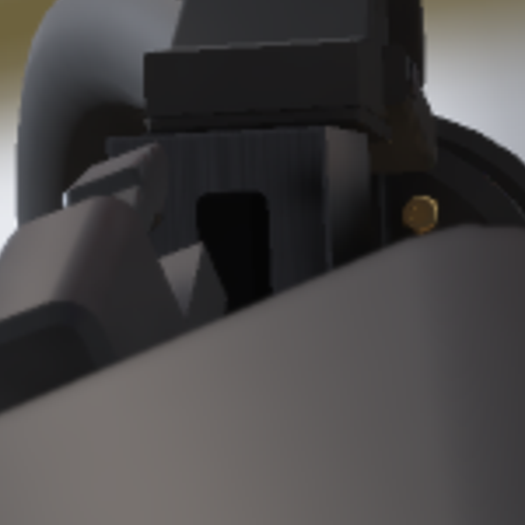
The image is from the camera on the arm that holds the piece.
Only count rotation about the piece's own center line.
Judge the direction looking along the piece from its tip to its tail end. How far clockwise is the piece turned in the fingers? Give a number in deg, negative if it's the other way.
-3
